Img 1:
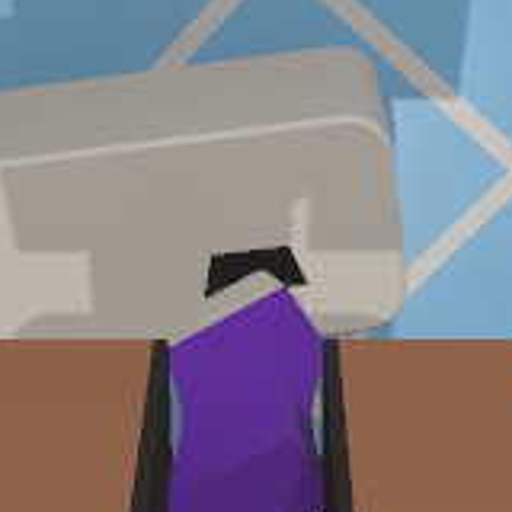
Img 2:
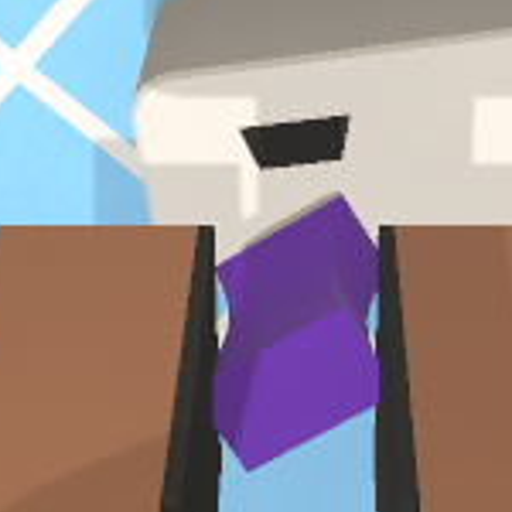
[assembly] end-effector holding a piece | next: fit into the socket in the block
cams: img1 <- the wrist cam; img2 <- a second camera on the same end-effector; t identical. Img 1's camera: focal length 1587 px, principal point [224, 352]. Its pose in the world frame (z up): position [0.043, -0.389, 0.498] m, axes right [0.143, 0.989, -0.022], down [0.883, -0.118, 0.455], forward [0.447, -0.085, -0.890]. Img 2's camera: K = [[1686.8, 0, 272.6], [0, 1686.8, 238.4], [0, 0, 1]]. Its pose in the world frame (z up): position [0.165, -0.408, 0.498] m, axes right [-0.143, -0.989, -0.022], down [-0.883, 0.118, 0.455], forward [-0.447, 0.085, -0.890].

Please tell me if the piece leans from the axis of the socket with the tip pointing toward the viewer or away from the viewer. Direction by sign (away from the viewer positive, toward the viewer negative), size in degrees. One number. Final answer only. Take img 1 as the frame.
-5
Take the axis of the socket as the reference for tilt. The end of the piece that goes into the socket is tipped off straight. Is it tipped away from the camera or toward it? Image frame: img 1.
toward
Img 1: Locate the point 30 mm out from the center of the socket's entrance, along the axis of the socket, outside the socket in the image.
[250, 426]
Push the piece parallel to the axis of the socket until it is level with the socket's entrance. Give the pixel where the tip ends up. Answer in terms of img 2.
[304, 171]
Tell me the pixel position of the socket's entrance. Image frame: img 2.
[297, 143]
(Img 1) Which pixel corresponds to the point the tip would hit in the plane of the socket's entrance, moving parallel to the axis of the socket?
[246, 244]
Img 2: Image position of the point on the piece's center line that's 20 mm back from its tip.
[298, 321]
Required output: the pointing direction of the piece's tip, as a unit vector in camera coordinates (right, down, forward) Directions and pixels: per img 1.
[0.01, -0.53, 0.85]
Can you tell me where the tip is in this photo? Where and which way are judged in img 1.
[245, 291]
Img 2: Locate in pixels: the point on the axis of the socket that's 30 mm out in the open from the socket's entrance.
[293, 306]
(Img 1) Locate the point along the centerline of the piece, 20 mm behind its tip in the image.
[246, 419]
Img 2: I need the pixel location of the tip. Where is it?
[303, 223]
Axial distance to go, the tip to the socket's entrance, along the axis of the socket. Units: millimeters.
10.6 mm
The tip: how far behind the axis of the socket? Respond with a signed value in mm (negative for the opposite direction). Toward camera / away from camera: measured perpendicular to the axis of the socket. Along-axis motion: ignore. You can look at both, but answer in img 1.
-2.7
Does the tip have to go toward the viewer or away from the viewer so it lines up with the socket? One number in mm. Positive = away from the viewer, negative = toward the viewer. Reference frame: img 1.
2.7
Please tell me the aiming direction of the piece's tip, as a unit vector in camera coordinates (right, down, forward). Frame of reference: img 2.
[0.04, -0.37, 0.93]
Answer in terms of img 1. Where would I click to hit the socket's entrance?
[253, 270]
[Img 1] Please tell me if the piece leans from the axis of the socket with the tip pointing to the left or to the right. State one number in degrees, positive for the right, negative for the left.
-1
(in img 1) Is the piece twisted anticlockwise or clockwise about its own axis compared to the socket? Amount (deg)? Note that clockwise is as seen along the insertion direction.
24° anticlockwise
